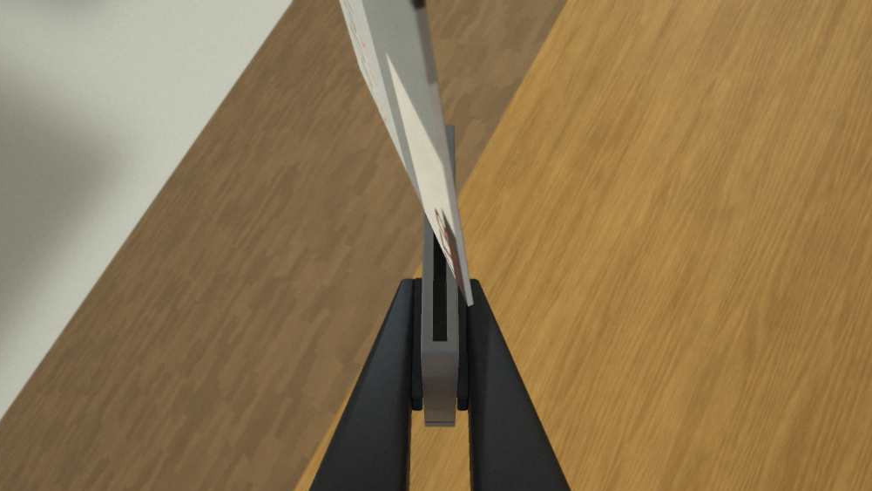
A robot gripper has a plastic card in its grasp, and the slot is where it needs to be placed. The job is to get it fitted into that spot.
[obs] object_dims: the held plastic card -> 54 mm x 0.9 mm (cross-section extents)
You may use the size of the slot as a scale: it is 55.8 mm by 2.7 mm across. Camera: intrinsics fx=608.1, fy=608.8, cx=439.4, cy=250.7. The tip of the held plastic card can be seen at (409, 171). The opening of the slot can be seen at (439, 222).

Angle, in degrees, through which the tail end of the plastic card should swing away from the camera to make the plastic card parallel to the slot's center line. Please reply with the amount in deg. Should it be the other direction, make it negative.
+5

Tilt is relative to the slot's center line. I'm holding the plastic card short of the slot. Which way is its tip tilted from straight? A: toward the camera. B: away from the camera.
B

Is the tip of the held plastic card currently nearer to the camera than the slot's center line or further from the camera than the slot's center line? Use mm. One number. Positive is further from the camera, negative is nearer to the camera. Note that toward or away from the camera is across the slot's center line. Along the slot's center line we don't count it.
-9.4

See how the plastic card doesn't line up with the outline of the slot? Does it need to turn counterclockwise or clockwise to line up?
clockwise

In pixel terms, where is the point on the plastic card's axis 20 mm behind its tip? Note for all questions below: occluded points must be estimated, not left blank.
(386, 82)

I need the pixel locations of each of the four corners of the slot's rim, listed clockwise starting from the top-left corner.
(434, 130), (445, 130), (447, 341), (432, 341)

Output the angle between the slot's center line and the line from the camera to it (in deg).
38

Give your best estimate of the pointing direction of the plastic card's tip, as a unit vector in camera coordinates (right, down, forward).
[0.12, 0.50, 0.86]

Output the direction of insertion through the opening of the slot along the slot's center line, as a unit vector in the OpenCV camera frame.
[0.00, 0.58, 0.81]

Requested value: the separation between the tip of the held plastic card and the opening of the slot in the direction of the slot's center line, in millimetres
25.8

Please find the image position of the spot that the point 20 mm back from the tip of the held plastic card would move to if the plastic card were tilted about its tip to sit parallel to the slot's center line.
(403, 72)

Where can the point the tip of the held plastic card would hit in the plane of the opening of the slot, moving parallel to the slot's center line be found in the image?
(414, 259)

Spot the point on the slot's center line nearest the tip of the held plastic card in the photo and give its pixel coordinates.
(439, 131)
